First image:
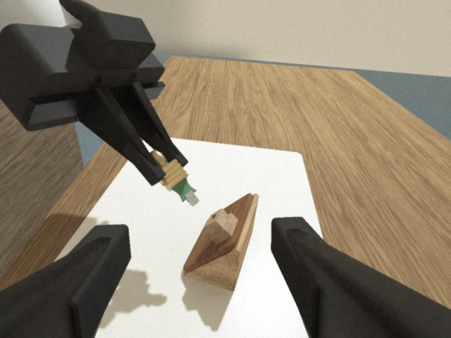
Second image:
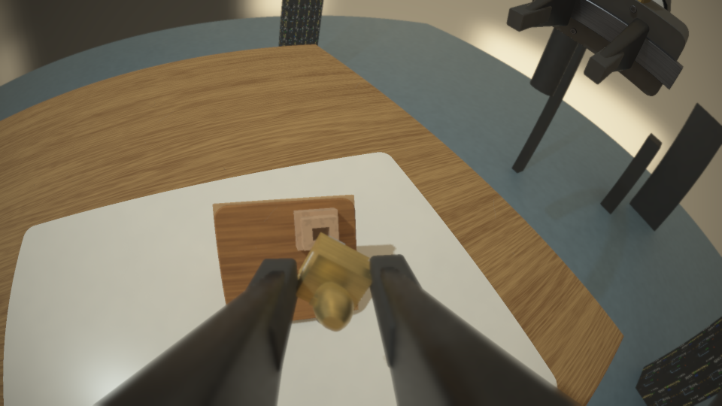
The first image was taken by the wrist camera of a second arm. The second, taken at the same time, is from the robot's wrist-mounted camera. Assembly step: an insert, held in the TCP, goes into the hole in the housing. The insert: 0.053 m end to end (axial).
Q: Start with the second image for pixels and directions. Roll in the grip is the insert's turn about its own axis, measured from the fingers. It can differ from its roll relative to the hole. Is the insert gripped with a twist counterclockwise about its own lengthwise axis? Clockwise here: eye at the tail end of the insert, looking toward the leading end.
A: no
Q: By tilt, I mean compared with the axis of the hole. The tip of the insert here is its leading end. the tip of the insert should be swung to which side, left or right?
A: left
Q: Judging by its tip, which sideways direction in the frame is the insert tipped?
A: Right
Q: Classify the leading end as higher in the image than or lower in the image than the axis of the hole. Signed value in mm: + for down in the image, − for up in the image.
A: 0.4
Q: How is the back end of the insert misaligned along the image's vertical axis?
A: Tilted down
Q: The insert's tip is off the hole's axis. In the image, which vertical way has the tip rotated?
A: Up
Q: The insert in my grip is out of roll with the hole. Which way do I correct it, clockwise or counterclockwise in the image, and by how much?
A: Counterclockwise, by 31°.
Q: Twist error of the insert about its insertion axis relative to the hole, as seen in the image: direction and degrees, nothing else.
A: clockwise 31°
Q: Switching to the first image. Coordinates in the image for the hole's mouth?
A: (212,217)
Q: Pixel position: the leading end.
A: (196,204)
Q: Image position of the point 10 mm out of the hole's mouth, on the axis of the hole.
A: (204,208)
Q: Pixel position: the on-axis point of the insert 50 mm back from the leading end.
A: (154,154)
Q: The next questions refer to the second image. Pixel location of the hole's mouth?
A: (321,233)
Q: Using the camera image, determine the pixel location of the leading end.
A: (334,243)
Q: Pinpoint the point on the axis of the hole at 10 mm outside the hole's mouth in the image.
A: (325,238)
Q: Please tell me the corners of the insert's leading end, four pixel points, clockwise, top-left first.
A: (330,236), (342,242), (338,250), (325,244)
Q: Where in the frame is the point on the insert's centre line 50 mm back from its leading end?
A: (333,316)
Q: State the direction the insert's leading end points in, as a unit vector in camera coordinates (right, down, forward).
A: [-0.07, -0.20, 0.98]
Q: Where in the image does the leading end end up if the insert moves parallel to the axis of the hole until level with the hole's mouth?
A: (325,234)
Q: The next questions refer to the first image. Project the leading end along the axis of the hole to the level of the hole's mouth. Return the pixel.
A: (211,219)
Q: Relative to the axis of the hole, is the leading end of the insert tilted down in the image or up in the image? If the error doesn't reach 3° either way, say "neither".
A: down
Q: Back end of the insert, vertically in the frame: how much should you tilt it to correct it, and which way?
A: 5°, down
